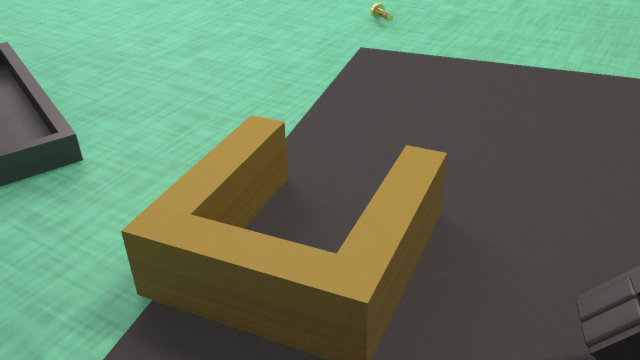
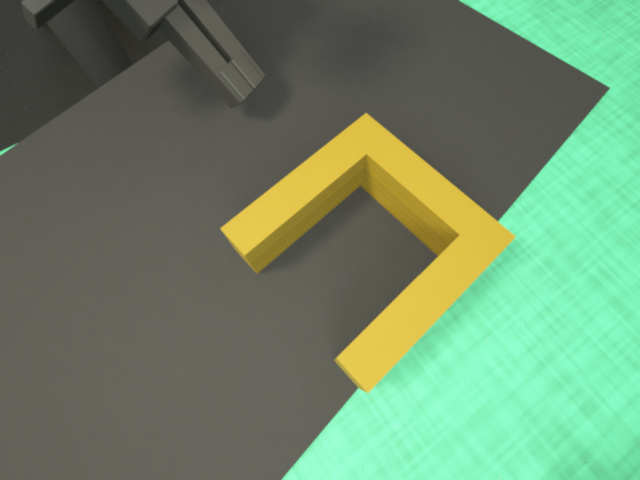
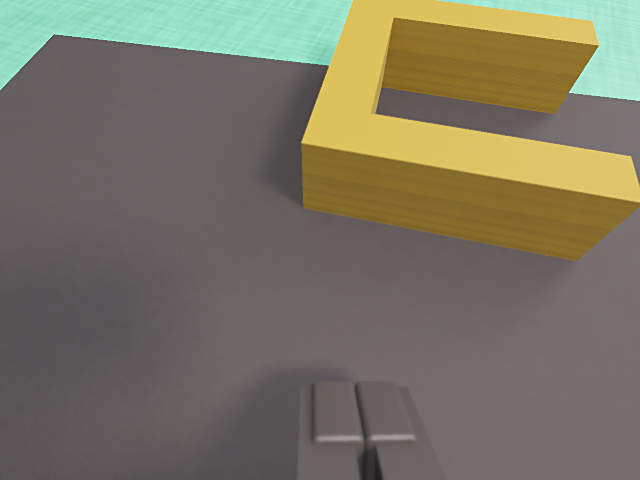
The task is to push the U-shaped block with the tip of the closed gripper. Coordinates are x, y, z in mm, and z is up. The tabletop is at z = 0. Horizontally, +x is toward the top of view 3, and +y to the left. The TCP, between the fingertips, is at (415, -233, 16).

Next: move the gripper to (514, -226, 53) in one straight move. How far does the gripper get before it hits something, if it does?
All the way
